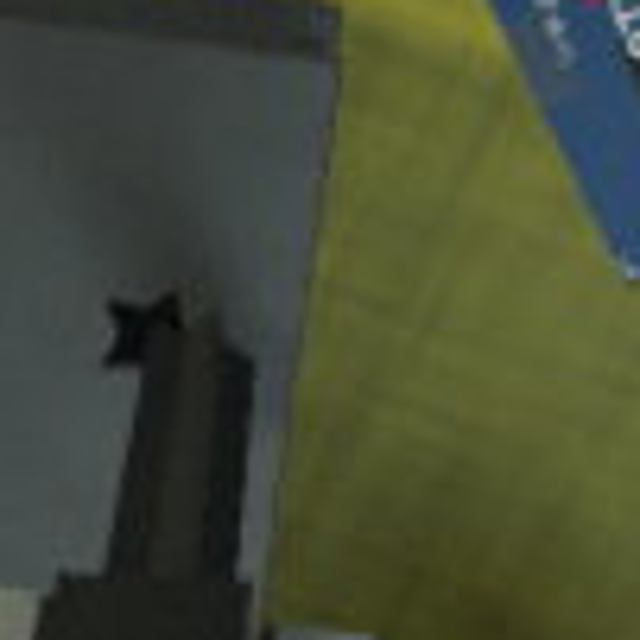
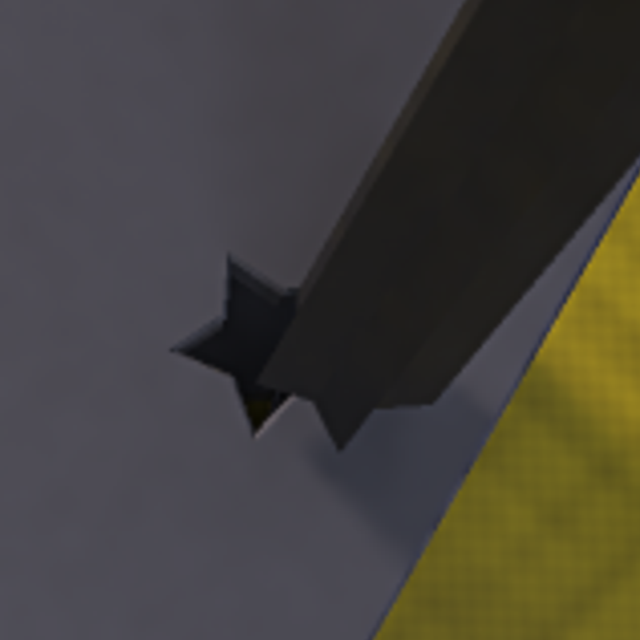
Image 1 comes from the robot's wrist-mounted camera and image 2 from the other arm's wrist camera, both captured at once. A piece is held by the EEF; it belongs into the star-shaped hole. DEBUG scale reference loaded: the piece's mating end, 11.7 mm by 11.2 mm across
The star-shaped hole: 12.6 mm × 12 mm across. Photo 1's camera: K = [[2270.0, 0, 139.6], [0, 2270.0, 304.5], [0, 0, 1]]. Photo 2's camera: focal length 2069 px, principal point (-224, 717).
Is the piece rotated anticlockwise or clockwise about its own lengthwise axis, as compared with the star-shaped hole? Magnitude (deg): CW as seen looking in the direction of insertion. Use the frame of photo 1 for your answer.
anticlockwise, 6 degrees
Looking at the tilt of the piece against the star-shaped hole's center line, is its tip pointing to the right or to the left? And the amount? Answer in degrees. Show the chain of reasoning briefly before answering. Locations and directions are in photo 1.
Tip at (198, 358)
50 mm back along its center line: (162, 605)
If it were straight, that would be at (165, 605)
The difference has a component of 3.1 px to the left
At about 11.74 px/mm, that's 3.1 / 11.74 = 0.3 mm
Its tail end leans asin(0.3 / 50) = 0° that way
Final answer: 0 degrees
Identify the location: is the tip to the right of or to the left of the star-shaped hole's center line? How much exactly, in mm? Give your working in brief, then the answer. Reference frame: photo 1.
Tip at (198, 358), star-shaped hole at (153, 341)
Gap along the axis ≈ 2.4 mm
Pushed straight in, it lands at (199, 348)
Its miss has a component of 46.4 px to the right
Scale that way ≈ 9.41 px/mm
Offset = 46.4 / 9.41 = 4.9 mm
Final answer: right, 4.9 mm
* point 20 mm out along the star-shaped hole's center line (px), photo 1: (138, 425)
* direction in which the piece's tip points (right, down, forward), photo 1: [0.08, -0.40, 0.91]
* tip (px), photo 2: (346, 367)
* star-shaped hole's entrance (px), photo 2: (274, 342)
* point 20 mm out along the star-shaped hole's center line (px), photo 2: (354, 208)
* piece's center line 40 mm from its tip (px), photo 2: (567, 46)
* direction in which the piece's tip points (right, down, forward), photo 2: [0.01, 0.22, 0.98]
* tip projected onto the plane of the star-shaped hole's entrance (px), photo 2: (336, 381)
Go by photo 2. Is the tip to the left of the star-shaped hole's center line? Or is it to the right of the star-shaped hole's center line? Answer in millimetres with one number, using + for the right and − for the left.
4.1
